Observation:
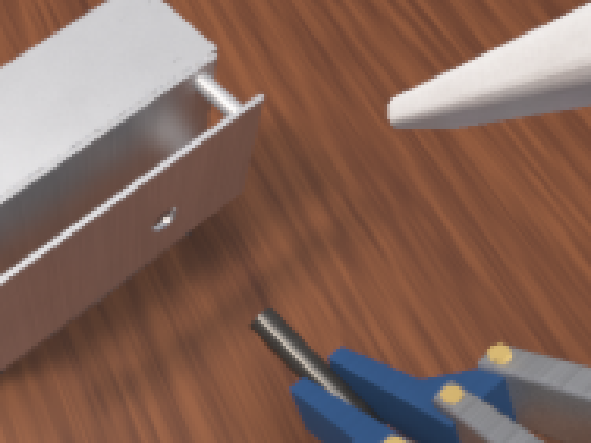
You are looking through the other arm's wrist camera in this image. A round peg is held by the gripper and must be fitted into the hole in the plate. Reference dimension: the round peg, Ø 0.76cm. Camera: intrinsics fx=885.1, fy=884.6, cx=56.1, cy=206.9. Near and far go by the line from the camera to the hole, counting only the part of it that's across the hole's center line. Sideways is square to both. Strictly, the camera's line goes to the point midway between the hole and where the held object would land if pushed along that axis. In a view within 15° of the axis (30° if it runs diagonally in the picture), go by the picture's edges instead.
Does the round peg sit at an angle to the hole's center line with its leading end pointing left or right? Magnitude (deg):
0°
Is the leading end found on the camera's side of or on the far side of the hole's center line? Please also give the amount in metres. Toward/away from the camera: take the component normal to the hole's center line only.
Can't tell exactly from this view: probably between 0.0050 m to the camera's side and 0.0060 m to the far side. A closer look or another angle would help.
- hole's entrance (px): (164, 219)
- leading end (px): (260, 317)
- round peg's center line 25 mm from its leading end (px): (333, 391)
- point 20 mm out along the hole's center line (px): (215, 270)
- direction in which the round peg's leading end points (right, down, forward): [-0.61, -0.67, 0.43]
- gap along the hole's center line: 0.0370 m
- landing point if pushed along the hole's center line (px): (164, 219)
